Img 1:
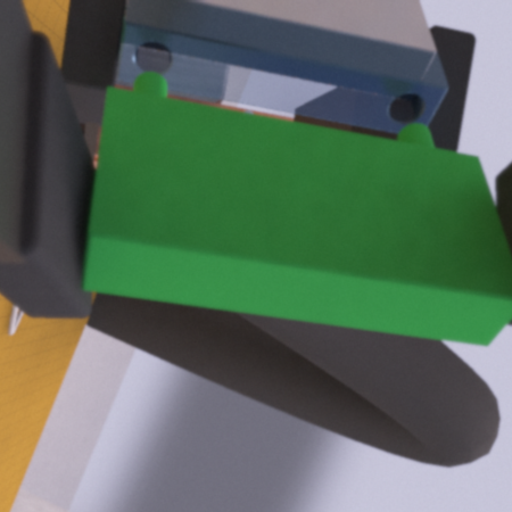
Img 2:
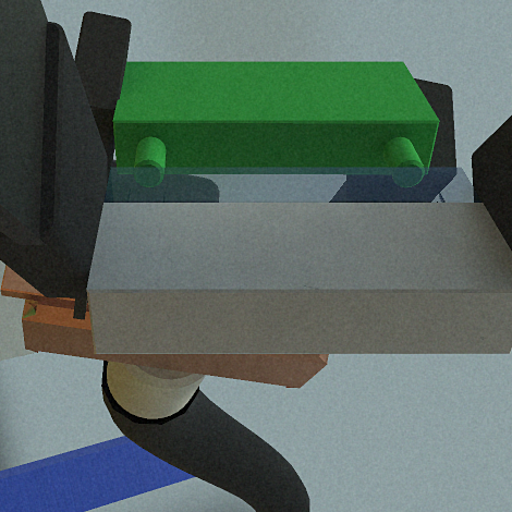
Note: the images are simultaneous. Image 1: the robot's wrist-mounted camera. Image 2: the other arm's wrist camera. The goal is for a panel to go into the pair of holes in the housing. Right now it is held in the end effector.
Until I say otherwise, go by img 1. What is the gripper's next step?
It's lined up and straight, so push it straight in.

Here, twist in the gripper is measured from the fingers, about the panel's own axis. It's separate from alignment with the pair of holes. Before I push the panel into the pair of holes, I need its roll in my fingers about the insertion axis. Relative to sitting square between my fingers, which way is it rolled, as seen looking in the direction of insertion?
Clockwise

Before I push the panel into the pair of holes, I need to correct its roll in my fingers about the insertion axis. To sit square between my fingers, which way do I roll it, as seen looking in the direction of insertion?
Counterclockwise
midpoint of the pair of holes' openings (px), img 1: (283, 84)
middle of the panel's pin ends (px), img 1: (285, 109)
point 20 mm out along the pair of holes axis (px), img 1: (291, 156)
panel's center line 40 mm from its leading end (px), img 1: (305, 281)
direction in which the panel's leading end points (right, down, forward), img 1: [0.00, -0.79, 0.62]
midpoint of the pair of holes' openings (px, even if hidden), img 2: (283, 196)
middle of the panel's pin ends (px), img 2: (279, 175)
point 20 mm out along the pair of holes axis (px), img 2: (274, 144)
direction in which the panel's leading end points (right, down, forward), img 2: [0.00, 0.63, -0.78]
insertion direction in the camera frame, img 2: [0.00, 0.63, -0.78]
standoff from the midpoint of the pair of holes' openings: 7.6 mm
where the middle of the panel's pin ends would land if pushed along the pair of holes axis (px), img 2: (282, 196)
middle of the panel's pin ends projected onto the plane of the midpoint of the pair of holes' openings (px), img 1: (283, 84)
